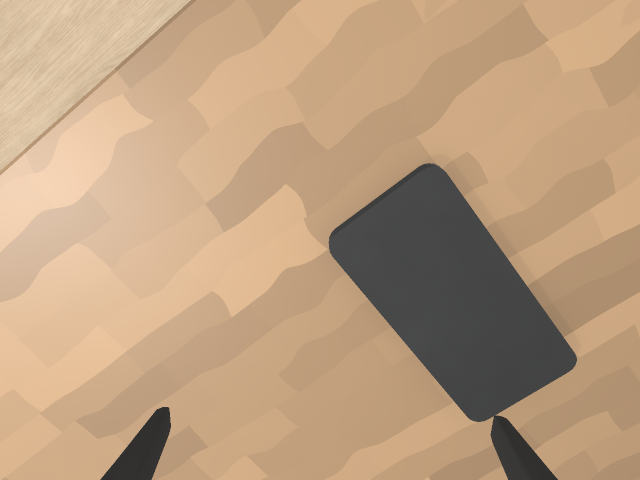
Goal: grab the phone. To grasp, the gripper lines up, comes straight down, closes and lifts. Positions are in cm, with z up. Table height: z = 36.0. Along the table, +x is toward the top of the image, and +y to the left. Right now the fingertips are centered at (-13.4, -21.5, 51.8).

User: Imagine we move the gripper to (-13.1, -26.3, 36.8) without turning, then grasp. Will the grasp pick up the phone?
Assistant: No.

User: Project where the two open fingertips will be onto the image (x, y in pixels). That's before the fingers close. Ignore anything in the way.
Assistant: (348, 210) and (489, 214)

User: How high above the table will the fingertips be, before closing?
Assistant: 0.8 cm

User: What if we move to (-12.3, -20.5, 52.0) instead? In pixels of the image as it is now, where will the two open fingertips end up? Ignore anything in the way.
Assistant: (113, 381) and (453, 390)

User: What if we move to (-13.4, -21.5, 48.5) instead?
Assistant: (203, 338) and (454, 345)

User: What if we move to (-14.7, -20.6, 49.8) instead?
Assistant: (159, 408) and (426, 415)

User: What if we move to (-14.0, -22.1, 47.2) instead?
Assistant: (233, 333) and (461, 340)
